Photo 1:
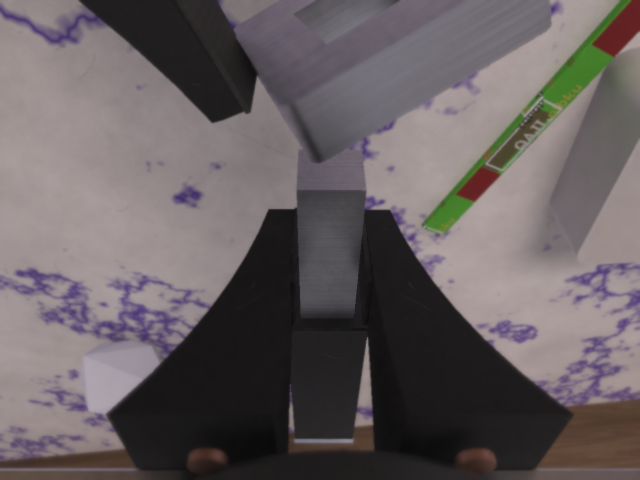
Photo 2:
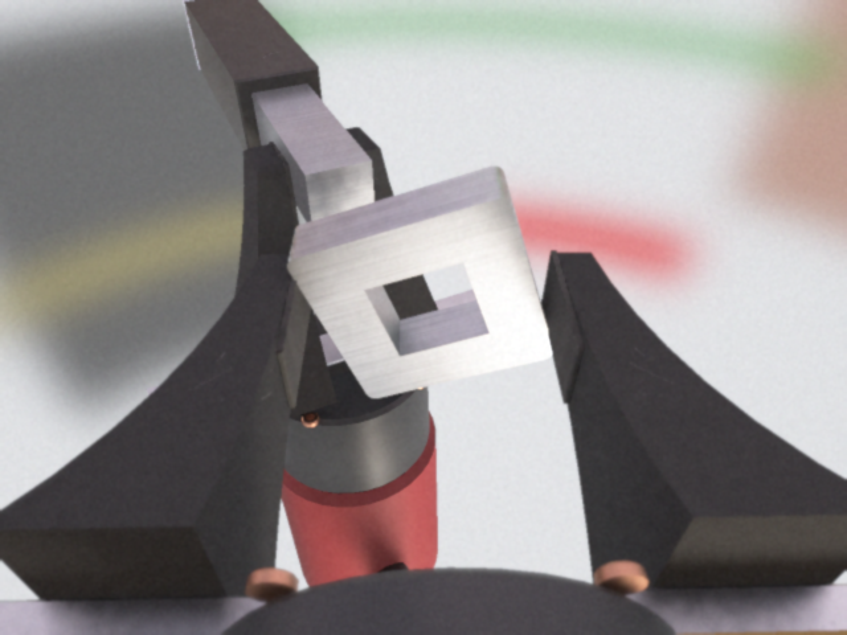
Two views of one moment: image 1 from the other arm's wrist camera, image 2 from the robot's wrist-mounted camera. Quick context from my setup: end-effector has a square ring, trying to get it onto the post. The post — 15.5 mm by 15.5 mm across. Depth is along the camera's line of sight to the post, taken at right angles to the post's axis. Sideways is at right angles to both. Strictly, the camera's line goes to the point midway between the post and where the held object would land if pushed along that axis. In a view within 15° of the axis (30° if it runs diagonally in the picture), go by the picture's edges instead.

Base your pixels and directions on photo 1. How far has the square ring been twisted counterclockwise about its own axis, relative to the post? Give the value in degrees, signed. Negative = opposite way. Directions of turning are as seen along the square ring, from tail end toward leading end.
19
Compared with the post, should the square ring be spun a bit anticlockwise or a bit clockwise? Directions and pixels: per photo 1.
clockwise
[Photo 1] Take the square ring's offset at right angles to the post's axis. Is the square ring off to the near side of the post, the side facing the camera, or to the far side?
near
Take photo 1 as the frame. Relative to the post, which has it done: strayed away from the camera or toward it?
toward
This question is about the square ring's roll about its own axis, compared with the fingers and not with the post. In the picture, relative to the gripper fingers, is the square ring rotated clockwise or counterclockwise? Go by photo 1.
It's rotated counterclockwise.
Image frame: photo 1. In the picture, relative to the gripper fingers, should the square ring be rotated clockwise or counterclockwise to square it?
It should be rotated clockwise.
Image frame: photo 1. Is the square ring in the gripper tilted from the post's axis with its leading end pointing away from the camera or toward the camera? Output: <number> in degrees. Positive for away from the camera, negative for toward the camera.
4
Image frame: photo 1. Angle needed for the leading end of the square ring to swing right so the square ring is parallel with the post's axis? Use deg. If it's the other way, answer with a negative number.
-24
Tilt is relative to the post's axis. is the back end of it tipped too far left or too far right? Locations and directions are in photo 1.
left
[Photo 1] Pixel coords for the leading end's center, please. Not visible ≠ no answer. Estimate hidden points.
(379, 55)
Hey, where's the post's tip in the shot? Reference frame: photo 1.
(330, 168)
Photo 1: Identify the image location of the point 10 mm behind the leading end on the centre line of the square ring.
(360, 3)
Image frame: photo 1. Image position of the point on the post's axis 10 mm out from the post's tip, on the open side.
(331, 131)
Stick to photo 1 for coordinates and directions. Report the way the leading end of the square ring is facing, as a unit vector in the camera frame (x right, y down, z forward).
[0.40, 0.63, 0.67]
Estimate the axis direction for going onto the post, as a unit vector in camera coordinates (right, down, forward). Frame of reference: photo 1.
[-0.01, 0.71, 0.71]
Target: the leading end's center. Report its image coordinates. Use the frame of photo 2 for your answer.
(427, 276)
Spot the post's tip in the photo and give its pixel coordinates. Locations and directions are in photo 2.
(342, 198)
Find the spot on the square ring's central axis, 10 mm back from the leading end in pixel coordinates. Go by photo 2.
(429, 309)
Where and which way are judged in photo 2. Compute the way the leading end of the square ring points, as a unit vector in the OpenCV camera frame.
[-0.02, -0.69, 0.72]
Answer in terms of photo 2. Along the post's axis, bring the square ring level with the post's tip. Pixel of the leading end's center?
(375, 208)
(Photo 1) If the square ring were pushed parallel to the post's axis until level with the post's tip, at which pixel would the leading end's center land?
(366, 181)
